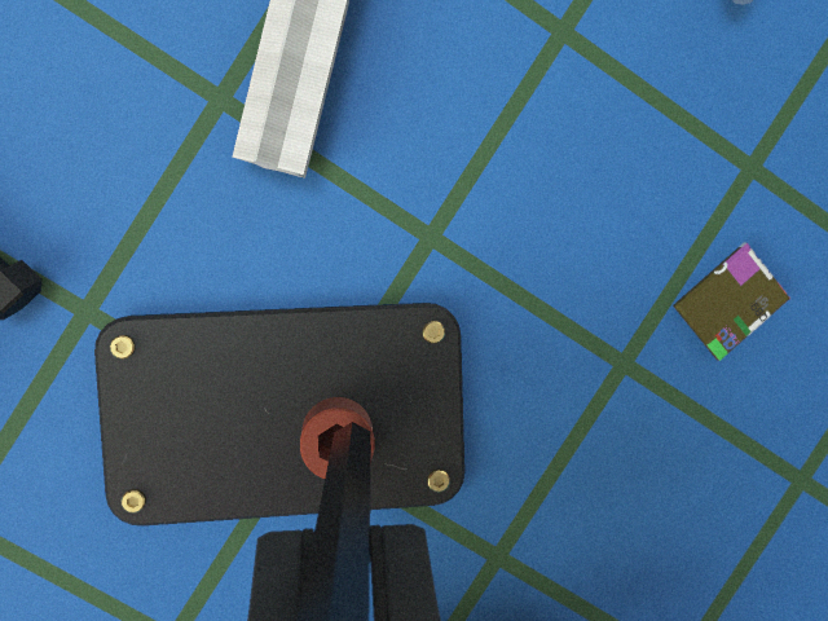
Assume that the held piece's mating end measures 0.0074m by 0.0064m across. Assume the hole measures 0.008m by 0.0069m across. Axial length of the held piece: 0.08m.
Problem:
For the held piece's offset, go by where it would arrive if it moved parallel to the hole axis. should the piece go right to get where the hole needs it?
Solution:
no
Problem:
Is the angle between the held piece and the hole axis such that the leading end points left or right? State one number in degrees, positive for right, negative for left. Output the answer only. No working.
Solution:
3
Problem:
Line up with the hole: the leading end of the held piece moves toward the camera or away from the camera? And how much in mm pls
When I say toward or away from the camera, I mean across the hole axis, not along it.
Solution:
away, 1.1 mm
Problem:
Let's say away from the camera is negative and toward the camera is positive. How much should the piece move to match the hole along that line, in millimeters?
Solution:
-1.1 mm
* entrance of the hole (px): [337, 445]
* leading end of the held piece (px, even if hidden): [352, 441]
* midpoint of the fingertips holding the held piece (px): [342, 537]
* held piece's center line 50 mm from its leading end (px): [340, 558]
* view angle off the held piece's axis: 15°
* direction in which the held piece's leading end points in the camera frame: [-0.05, -0.10, 0.99]
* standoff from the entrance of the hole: 2.4 mm
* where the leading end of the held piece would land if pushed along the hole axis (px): [352, 438]
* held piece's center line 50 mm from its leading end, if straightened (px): [363, 556]
